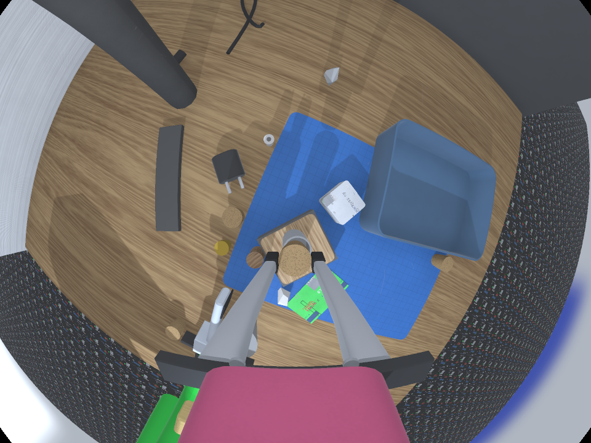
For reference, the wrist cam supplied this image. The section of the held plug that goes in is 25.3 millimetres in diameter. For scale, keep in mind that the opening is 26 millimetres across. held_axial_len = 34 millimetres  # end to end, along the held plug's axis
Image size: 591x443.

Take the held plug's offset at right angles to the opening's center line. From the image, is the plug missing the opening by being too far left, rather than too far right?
Yes

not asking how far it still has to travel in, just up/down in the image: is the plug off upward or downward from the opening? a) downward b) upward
b

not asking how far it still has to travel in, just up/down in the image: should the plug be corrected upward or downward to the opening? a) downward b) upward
a

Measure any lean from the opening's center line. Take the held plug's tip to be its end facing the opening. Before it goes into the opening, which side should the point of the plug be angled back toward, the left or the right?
It should be angled back toward the left.

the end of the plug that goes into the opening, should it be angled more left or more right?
left

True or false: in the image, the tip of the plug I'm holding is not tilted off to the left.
True
